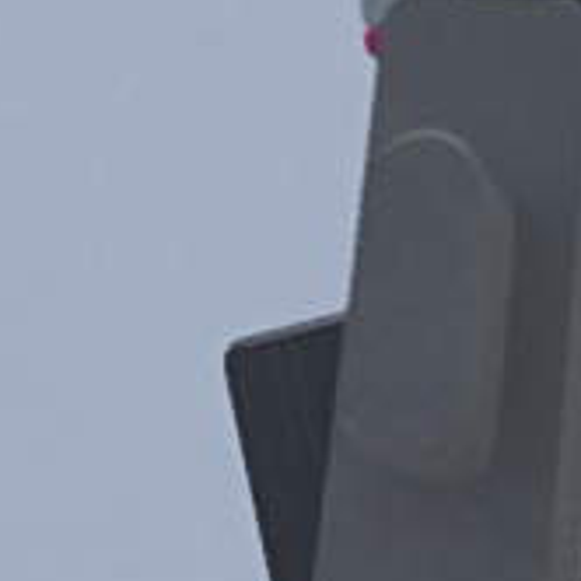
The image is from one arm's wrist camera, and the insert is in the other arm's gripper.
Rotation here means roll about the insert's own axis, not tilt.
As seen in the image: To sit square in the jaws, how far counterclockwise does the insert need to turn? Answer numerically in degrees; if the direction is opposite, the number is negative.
16.2
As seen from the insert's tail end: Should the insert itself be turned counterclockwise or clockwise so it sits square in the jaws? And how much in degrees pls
16.2° clockwise
